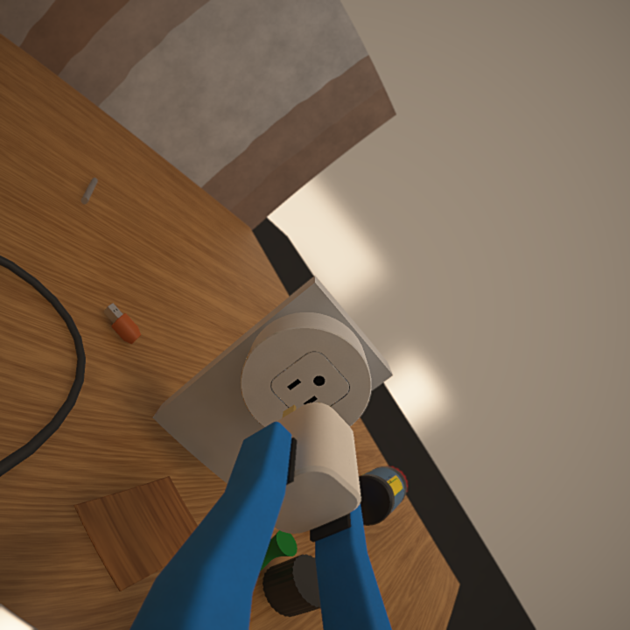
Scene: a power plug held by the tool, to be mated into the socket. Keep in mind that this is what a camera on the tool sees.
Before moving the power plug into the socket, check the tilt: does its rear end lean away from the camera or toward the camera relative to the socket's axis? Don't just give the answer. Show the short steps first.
If it were straight, the power plug would be seen about 33° from end-on
It's seen about 37° from end-on
Its rear end leans 37 - 33 = 4° away from the camera, so its tip points toward the camera
Answer: away

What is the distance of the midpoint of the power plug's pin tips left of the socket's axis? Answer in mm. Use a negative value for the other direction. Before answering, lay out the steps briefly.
Tip at (307, 412), socket at (310, 387)
Gap along the axis ≈ 21.6 mm
Pushed straight in, it lands at (308, 388)
Its miss has a component of 1.5 px left
Scale that way ≈ 2.0 px/mm
Offset = 1.5 / 2.0 = 0.8 mm
Answer: +0.8
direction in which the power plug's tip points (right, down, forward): [0.01, -0.36, 0.93]
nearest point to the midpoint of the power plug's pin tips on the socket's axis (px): (309, 410)
